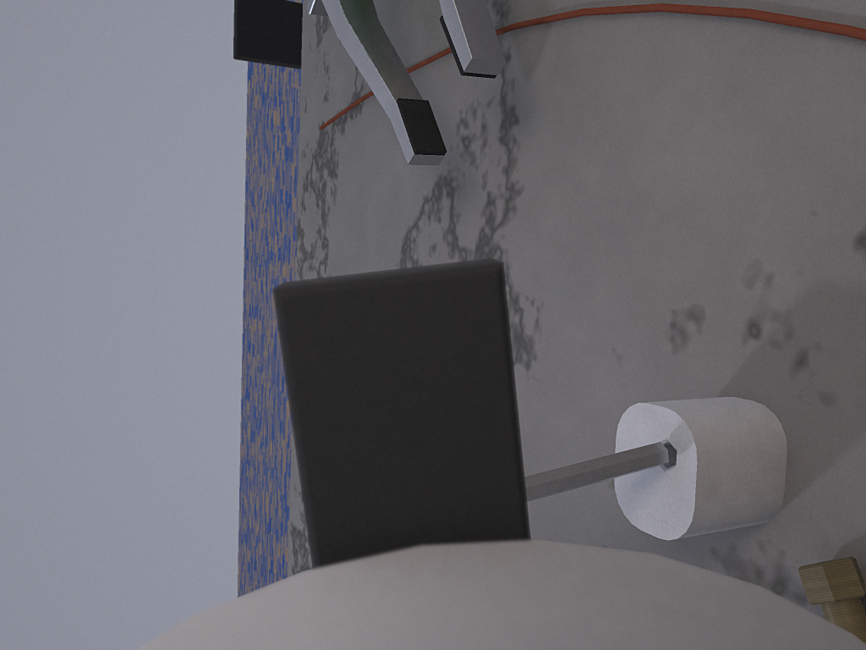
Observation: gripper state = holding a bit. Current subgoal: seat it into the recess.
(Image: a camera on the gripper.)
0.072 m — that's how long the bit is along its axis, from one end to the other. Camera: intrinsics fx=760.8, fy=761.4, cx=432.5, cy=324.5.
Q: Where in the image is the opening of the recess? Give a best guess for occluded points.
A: (665, 455)

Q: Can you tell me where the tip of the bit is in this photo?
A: (662, 453)

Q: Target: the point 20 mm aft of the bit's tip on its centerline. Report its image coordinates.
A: (590, 472)

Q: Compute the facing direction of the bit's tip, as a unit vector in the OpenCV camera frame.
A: [0.92, -0.16, 0.35]

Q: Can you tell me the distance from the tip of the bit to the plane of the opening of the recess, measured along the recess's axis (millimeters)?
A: 2.2

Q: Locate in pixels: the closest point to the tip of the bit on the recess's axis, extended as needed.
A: (658, 456)

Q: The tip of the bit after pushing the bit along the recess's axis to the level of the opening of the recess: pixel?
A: (669, 452)

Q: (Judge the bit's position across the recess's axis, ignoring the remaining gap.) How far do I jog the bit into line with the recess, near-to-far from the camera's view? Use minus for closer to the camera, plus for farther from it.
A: +1.5 mm

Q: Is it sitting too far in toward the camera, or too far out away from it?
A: Too far in toward the camera

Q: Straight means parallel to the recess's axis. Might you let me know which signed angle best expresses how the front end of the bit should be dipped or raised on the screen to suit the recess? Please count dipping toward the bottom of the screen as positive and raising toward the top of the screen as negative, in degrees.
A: +7°

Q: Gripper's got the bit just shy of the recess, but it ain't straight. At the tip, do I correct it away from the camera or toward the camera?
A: Away

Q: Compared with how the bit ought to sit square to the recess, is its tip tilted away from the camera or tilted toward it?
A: Toward it
